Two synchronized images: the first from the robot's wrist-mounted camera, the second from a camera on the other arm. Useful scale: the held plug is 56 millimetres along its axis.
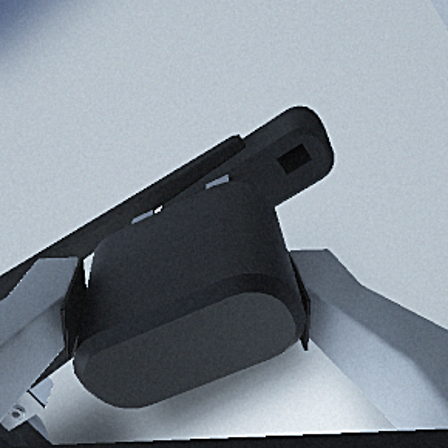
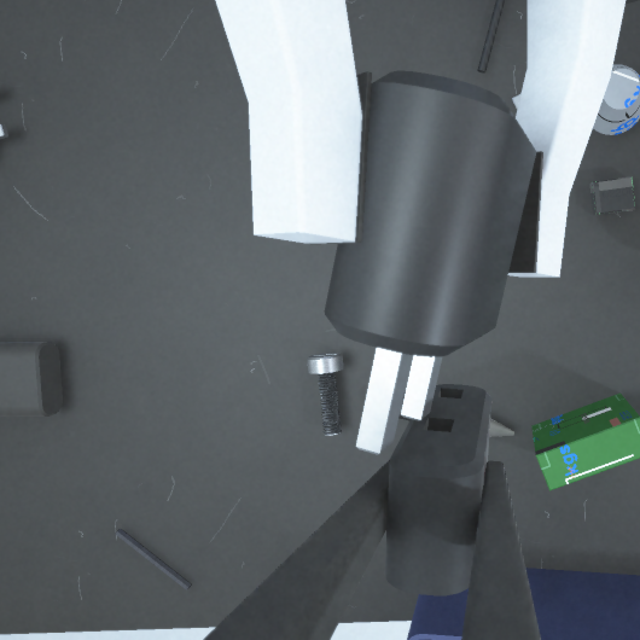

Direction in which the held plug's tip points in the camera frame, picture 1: [-0.04, -0.55, 0.83]
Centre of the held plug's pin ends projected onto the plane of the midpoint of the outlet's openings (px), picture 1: (183,200)
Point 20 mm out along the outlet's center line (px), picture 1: (258,215)

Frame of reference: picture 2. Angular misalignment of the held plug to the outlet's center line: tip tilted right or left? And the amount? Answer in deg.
9.3 deg left

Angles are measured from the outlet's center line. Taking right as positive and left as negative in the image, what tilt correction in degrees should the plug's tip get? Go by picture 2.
9.3°
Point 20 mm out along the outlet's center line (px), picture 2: (451,311)

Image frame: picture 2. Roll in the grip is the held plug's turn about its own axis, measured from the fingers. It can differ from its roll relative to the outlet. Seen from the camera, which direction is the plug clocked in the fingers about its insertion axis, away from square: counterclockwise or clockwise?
counterclockwise

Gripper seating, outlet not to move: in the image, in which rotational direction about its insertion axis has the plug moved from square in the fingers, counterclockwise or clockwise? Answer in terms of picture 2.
Counterclockwise
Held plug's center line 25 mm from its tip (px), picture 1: (184,257)

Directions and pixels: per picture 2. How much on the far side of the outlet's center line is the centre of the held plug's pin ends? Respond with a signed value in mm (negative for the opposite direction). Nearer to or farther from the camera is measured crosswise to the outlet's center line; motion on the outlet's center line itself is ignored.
-18.4

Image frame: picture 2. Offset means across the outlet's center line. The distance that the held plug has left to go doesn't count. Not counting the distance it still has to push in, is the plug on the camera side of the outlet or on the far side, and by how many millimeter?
On the camera side, 18.4 mm.

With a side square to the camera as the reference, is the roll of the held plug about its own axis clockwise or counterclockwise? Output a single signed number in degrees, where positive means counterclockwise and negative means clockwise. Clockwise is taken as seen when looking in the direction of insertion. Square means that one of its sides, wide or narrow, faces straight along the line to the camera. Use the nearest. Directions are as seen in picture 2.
-15.1
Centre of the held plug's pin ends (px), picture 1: (182,202)
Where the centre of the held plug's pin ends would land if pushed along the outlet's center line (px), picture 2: (396,436)

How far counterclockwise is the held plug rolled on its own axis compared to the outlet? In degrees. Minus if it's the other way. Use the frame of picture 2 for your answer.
-8.7

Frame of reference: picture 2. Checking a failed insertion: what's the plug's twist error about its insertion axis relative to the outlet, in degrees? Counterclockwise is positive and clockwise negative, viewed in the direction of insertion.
-8.7°
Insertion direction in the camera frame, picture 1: [0.09, -0.46, 0.88]
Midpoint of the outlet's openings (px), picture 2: (445,407)
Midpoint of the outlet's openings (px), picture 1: (257,181)
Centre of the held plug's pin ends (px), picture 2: (396,430)

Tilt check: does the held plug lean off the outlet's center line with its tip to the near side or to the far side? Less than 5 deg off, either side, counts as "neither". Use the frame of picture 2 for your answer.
neither
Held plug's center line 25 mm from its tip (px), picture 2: (427,291)
